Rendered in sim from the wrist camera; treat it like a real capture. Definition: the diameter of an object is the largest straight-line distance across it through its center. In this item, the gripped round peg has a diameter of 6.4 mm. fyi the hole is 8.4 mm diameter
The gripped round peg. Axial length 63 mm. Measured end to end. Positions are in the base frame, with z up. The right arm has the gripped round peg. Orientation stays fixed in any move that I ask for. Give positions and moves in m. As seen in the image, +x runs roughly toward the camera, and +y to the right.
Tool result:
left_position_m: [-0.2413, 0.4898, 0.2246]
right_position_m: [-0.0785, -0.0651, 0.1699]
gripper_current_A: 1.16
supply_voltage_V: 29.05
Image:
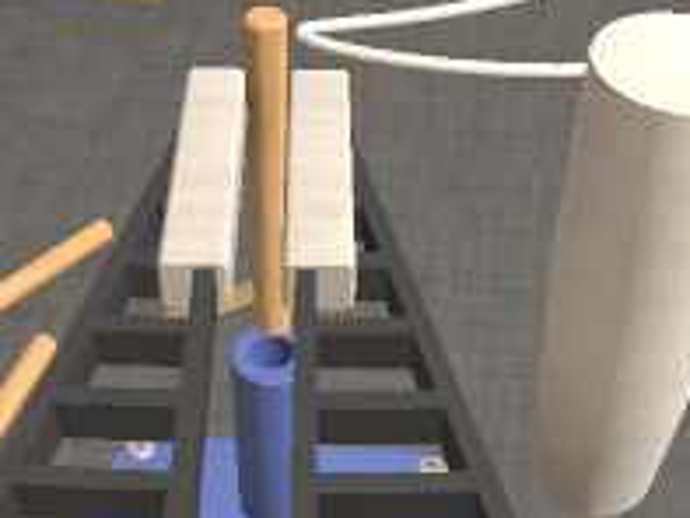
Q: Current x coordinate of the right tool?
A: -0.0785
